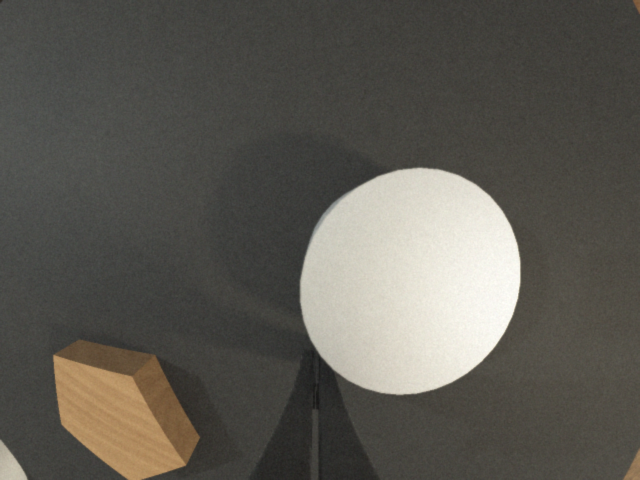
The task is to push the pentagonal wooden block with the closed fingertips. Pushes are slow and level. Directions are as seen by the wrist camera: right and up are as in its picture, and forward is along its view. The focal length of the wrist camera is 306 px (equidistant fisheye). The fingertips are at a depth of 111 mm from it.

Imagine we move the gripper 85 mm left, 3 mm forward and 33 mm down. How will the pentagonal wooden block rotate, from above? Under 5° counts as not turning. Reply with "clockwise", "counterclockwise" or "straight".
straight

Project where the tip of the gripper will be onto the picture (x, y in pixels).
(140, 405)

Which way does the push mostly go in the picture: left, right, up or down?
left
